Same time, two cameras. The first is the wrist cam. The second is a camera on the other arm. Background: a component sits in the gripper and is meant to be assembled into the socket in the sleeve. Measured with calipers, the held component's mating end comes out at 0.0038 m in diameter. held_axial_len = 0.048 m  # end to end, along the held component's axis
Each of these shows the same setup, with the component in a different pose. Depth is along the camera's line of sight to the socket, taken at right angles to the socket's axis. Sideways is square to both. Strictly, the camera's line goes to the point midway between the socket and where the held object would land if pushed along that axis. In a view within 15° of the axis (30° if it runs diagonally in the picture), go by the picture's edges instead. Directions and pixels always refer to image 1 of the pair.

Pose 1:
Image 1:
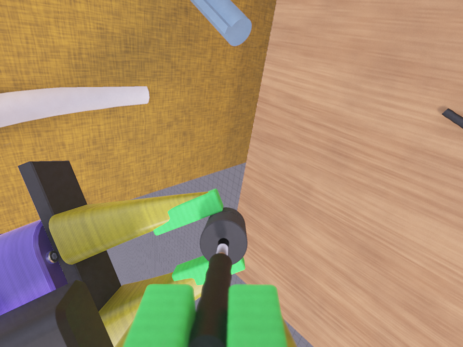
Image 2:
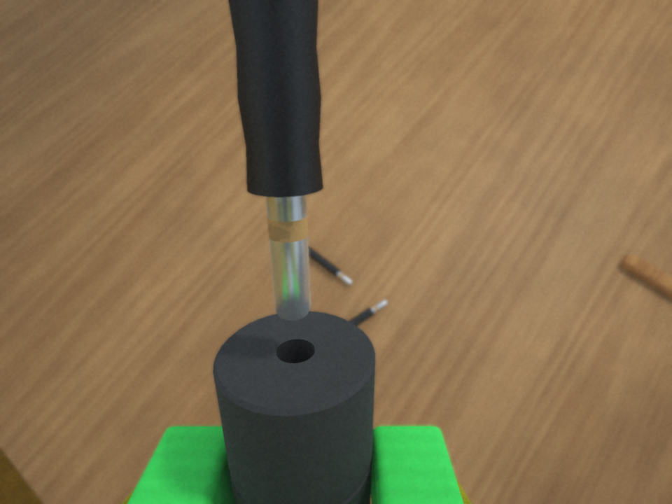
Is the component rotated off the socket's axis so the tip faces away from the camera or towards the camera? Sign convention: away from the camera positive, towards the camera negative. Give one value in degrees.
0
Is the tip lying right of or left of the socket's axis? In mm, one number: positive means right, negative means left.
0.0
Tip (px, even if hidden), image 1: [222, 248]
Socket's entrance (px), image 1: [223, 243]
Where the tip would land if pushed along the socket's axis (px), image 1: [223, 243]

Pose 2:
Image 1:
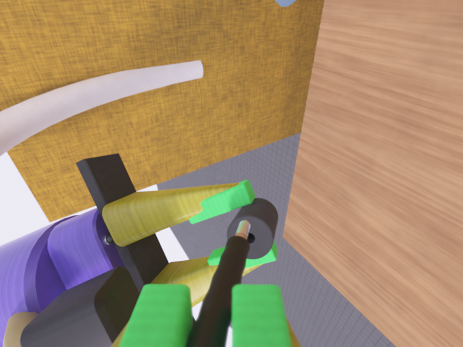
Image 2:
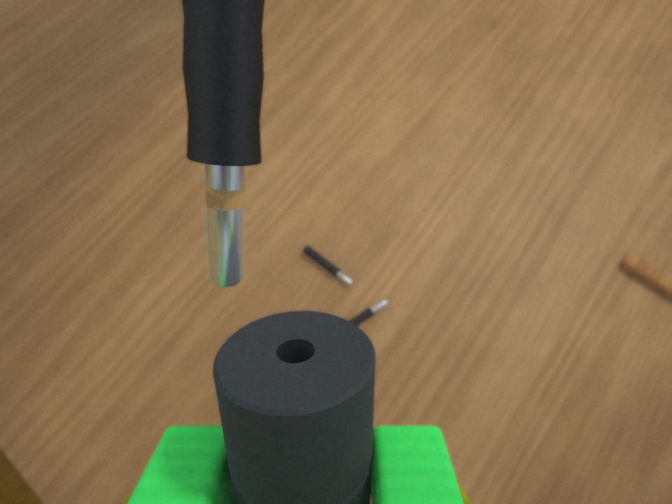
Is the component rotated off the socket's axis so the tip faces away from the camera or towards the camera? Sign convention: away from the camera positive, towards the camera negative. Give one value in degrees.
-5
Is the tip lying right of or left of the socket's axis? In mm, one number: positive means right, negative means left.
-3.4
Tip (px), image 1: [245, 224]
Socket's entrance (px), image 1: [249, 238]
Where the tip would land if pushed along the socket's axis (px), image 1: [249, 217]

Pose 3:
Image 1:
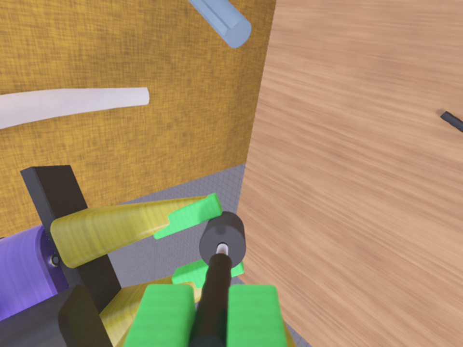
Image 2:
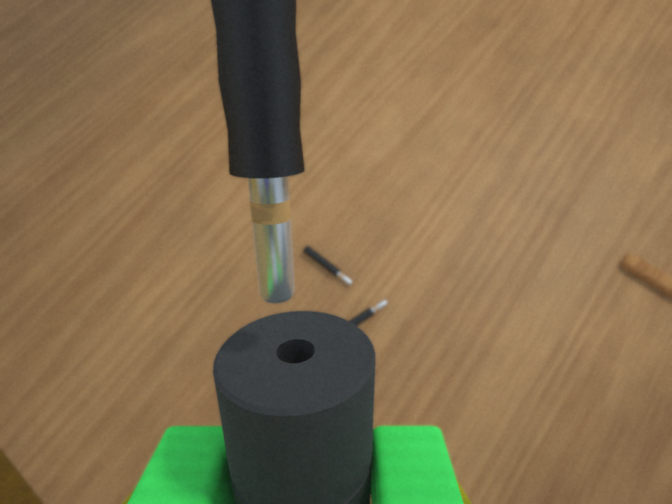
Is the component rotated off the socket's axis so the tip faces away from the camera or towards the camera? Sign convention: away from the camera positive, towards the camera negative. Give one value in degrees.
0
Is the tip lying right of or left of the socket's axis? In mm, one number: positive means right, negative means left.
0.2
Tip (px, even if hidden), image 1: [222, 248]
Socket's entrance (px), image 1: [222, 247]
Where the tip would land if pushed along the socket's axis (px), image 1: [223, 242]

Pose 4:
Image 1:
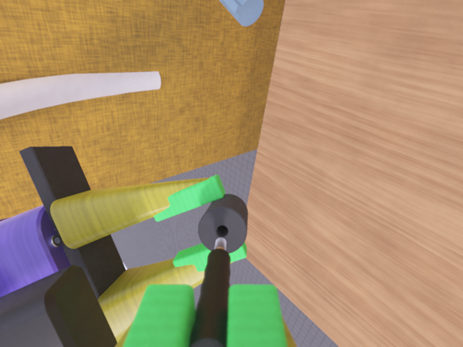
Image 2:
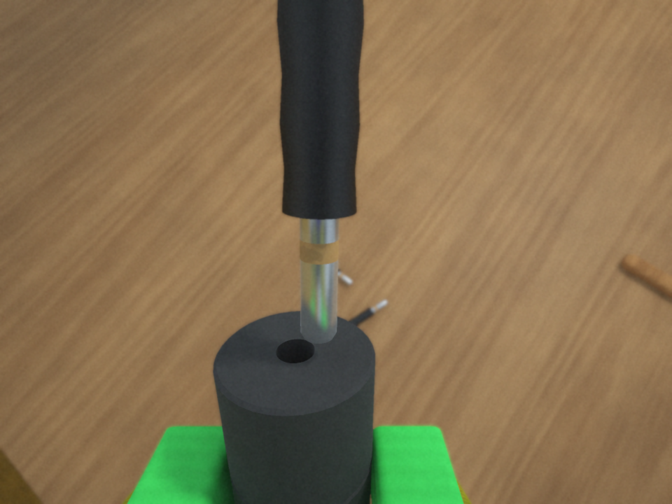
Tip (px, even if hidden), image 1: [220, 242]
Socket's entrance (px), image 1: [222, 231]
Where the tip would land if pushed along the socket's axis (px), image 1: [221, 239]

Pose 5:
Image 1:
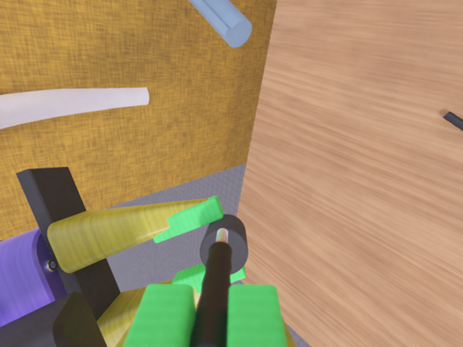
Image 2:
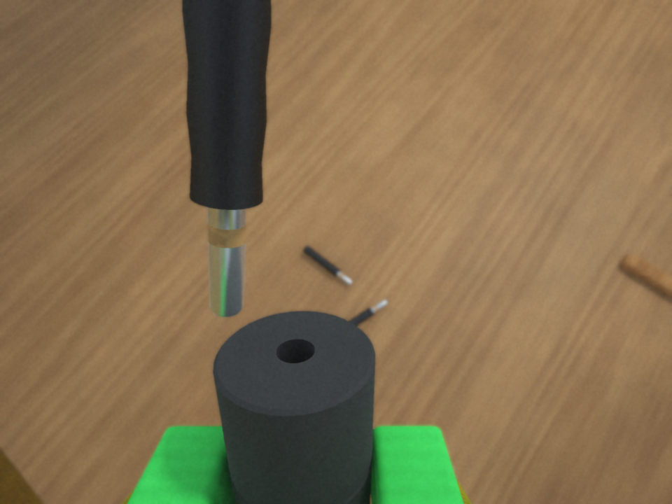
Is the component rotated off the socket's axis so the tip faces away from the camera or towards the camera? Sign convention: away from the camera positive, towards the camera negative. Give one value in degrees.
-8
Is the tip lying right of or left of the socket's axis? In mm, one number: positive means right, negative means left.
-1.5
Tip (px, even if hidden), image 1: [222, 232]
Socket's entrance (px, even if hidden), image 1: [223, 252]
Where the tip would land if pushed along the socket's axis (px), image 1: [223, 229]

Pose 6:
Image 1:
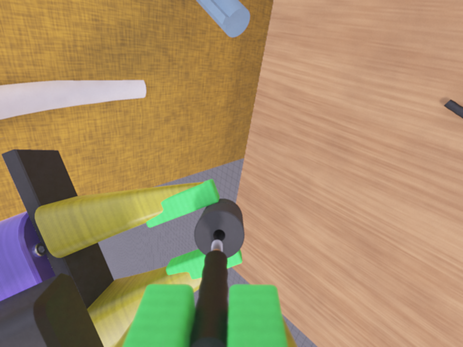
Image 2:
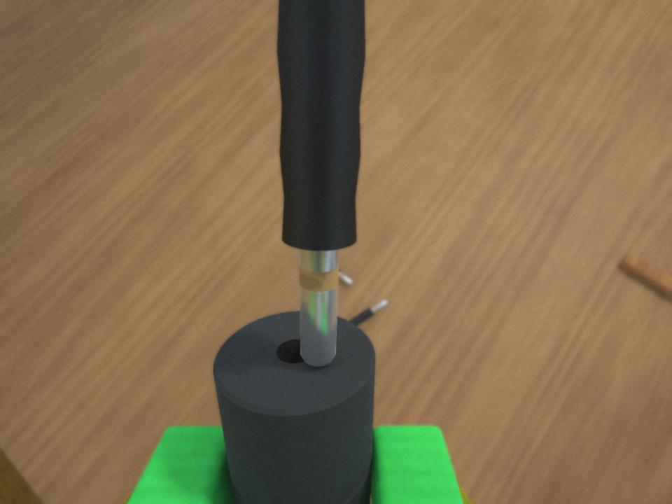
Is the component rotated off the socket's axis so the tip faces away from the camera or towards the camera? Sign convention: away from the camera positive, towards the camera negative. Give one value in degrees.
-1
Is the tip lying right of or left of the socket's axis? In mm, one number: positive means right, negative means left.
-0.1
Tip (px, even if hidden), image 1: [217, 244]
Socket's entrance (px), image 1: [219, 235]
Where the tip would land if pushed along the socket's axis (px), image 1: [217, 243]
